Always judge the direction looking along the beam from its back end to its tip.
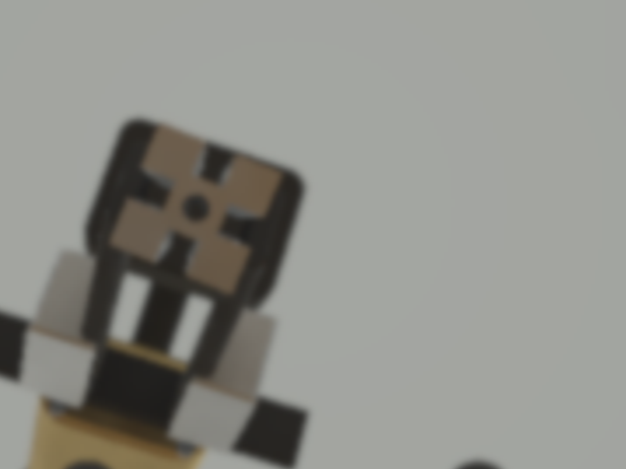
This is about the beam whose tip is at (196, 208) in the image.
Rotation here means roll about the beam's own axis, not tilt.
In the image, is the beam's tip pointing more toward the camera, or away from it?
Toward

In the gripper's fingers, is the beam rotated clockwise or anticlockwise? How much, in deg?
Anticlockwise, 4°
